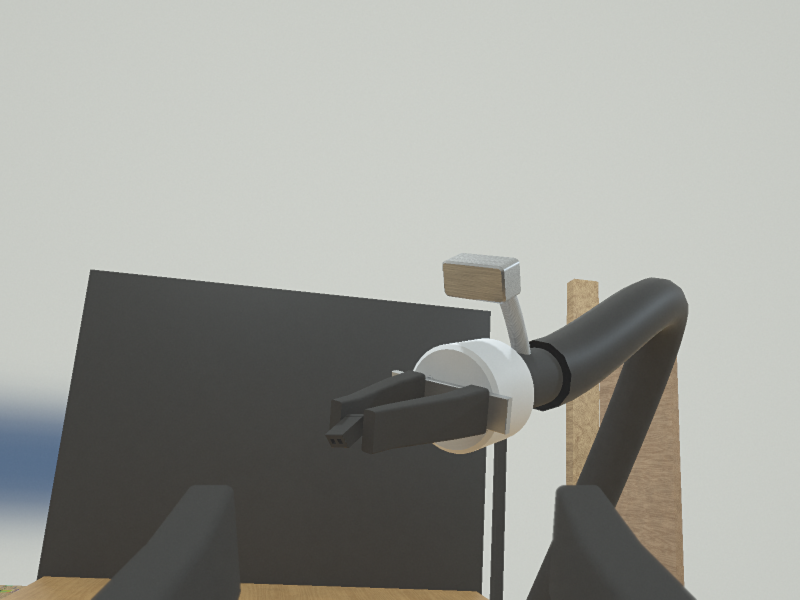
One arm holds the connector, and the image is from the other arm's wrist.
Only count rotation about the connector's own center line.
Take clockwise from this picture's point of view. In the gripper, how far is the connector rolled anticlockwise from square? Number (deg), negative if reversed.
16
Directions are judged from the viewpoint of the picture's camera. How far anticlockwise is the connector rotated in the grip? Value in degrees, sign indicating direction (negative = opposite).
16
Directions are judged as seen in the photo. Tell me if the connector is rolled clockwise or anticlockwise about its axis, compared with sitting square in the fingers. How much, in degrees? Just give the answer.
16° anticlockwise
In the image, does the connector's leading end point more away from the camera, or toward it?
Toward
